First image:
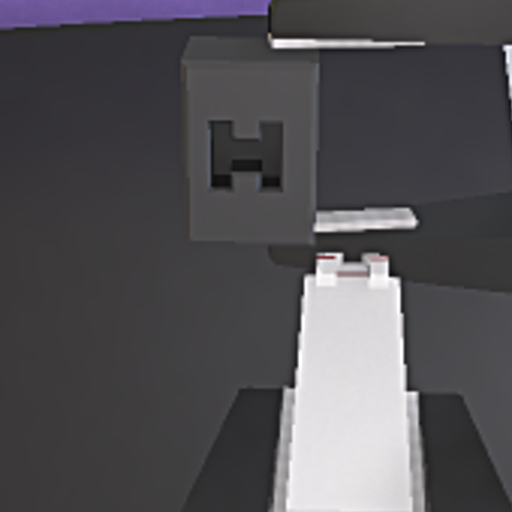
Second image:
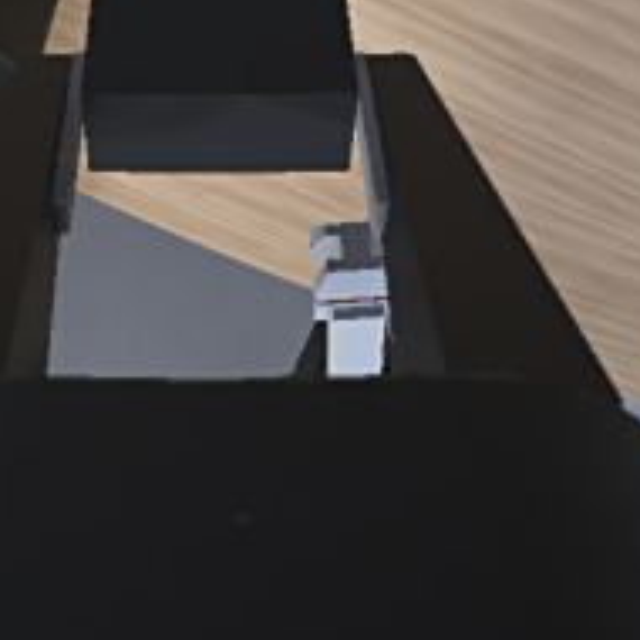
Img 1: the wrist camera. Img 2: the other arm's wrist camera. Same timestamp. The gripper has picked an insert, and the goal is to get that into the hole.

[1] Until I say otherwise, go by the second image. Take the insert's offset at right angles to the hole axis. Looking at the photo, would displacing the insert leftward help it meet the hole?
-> Yes
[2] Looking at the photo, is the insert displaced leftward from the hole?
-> No
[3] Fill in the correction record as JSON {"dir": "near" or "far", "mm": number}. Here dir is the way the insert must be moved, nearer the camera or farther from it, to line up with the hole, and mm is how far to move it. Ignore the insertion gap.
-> {"dir": "far", "mm": 15.9}
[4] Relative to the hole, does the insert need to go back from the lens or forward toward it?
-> Back from the lens, 15.9 mm.
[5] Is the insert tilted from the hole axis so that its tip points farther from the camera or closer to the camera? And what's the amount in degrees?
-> 3.0° closer
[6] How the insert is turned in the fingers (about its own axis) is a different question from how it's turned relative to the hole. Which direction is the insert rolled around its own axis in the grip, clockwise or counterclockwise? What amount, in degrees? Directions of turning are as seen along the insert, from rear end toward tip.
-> 0.0°
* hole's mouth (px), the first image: (244, 157)
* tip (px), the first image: (351, 273)
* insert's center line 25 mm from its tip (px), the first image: (350, 363)
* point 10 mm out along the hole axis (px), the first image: (241, 180)
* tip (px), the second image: (355, 246)
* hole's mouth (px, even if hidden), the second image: (216, 109)
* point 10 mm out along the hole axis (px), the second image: (216, 156)
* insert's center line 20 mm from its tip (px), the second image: (354, 320)
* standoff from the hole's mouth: 7.1 mm
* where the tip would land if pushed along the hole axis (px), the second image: (360, 213)
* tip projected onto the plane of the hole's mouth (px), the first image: (350, 254)
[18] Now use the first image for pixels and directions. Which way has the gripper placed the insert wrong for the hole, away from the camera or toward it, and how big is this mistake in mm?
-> Away from the camera, 17.3 mm.
